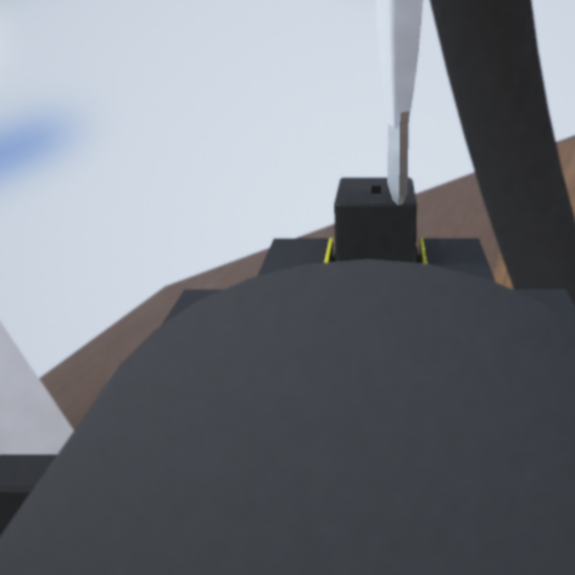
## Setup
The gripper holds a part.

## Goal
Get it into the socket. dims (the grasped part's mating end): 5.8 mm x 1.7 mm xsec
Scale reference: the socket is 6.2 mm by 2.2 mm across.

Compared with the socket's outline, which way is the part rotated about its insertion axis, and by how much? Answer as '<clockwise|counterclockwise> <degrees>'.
counterclockwise 21
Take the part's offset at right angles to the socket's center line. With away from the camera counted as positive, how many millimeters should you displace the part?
9.6 mm
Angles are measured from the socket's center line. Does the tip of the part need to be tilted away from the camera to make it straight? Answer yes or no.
no
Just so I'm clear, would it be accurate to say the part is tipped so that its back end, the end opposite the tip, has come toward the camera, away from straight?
Yes
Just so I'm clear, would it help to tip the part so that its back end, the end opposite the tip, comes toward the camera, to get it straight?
No
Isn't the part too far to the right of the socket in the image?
Yes
